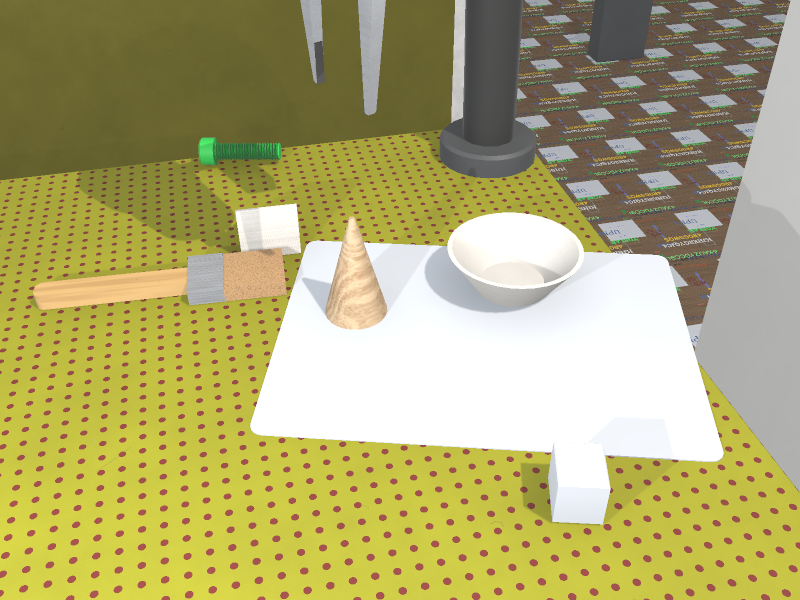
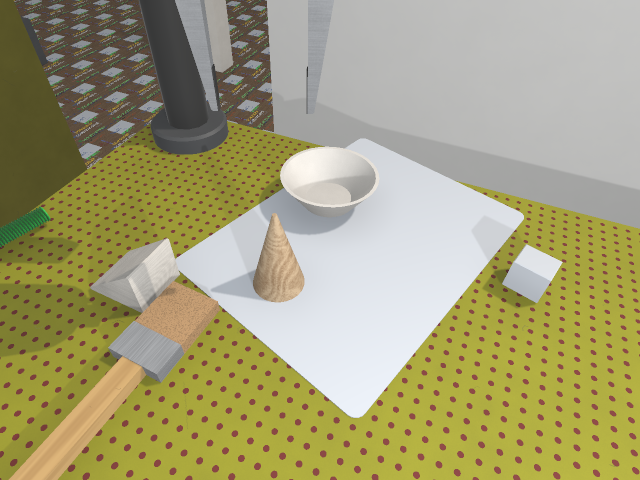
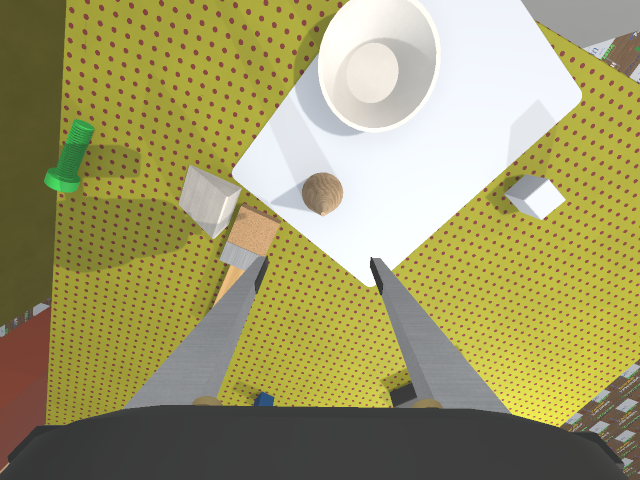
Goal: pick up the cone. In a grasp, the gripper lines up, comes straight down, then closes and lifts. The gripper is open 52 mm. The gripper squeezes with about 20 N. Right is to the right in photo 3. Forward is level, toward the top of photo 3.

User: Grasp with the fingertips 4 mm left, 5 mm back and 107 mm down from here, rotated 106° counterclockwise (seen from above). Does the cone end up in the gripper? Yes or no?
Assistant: No
